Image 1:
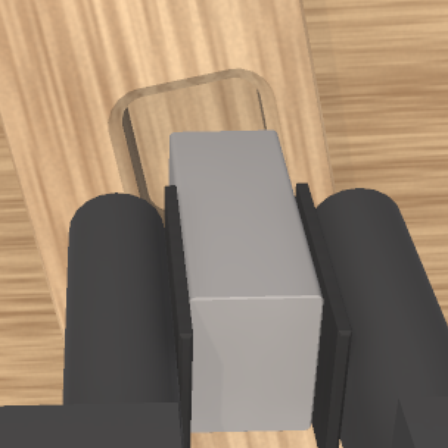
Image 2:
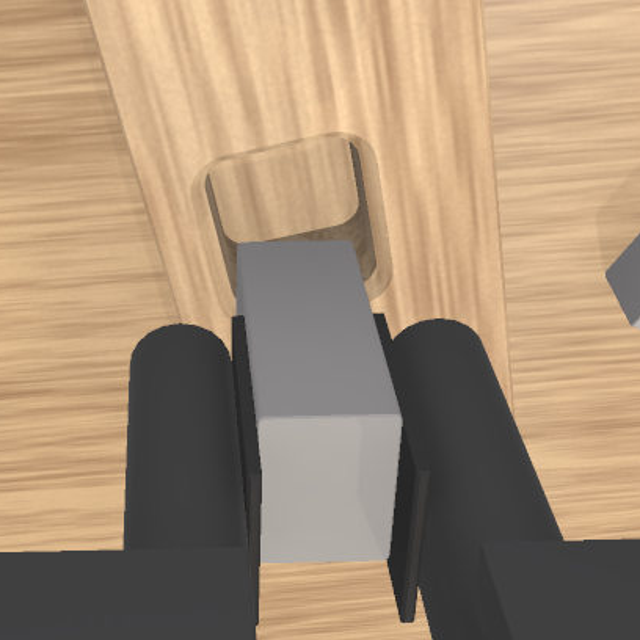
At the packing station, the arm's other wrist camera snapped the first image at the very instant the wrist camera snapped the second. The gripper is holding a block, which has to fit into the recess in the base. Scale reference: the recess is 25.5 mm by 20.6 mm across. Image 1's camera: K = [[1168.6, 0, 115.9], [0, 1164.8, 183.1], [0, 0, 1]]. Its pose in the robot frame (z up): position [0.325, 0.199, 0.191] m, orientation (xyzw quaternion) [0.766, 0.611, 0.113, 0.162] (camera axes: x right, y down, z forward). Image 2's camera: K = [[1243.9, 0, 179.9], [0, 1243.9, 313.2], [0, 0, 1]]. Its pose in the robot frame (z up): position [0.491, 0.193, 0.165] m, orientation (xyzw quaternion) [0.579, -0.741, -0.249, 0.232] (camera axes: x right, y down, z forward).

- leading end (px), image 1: [221, 191]
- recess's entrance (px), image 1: [203, 171]
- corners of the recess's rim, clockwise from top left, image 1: [116, 106], [257, 76], [287, 234], [154, 260]
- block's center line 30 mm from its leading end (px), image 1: [245, 327]
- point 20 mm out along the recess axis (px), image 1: [210, 228]
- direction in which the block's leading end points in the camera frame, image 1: [-0.01, -0.52, 0.86]
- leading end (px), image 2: [292, 306]
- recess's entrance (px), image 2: [294, 234]
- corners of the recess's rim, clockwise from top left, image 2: [200, 174], [358, 139], [382, 290], [238, 320]
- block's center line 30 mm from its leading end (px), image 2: [318, 450]
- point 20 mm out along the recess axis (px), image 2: [315, 331]
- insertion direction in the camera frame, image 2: [-0.05, -0.64, 0.77]
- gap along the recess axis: 12.6 mm
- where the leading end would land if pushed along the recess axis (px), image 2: [281, 248]
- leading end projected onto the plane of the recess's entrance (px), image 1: [216, 158]
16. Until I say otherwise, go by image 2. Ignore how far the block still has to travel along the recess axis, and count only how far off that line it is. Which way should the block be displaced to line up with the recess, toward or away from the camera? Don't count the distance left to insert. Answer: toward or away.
toward
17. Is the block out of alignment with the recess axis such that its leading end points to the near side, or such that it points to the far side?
far side
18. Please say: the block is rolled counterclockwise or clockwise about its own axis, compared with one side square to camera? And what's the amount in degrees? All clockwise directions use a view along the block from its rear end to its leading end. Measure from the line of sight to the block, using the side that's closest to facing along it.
clockwise, 11 degrees
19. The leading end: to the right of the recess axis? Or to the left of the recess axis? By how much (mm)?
left, 2.2 mm
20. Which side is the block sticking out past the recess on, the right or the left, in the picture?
left
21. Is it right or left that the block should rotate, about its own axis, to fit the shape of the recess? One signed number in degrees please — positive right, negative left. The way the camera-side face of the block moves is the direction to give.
-12
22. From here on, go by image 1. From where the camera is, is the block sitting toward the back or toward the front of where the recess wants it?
front
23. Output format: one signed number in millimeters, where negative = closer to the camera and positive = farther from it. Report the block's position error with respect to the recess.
-1.9
